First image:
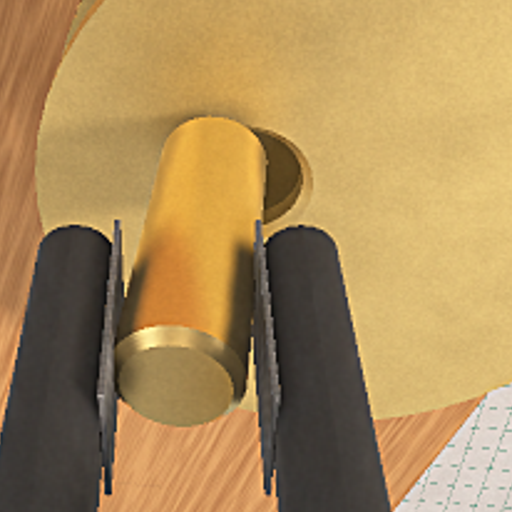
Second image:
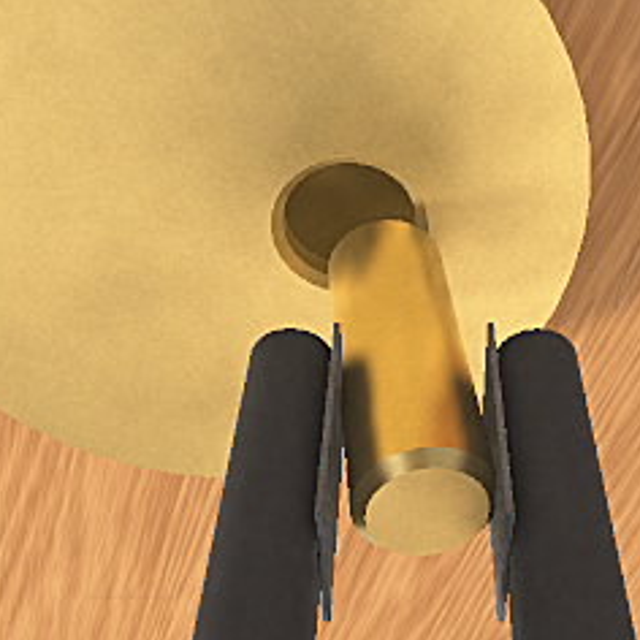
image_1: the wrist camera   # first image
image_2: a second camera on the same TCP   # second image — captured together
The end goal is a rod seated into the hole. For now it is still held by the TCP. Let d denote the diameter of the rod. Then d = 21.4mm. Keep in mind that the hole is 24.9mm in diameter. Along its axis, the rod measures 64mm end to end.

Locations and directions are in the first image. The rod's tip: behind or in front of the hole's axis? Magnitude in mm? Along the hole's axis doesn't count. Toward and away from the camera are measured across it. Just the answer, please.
In front, 7.6 mm
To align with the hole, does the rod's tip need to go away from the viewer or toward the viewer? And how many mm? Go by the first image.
Away, 7.6 mm
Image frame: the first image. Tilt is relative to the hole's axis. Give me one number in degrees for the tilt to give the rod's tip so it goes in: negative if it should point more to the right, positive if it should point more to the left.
+4°
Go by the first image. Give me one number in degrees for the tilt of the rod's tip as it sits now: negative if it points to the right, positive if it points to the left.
-4°
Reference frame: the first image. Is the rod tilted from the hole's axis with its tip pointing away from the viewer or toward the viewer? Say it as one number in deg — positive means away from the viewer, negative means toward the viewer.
0
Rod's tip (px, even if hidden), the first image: (214, 157)
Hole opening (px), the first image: (243, 186)
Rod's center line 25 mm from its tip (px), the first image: (202, 231)
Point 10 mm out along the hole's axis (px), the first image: (244, 214)
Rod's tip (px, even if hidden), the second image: (384, 263)
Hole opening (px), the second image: (349, 228)
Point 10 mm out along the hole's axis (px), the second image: (349, 257)
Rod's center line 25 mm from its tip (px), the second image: (398, 344)
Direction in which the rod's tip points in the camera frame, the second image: [-0.12, -0.59, 0.80]
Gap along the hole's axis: 0.8 mm
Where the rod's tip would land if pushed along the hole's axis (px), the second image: (384, 261)
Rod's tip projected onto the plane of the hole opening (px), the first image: (214, 155)
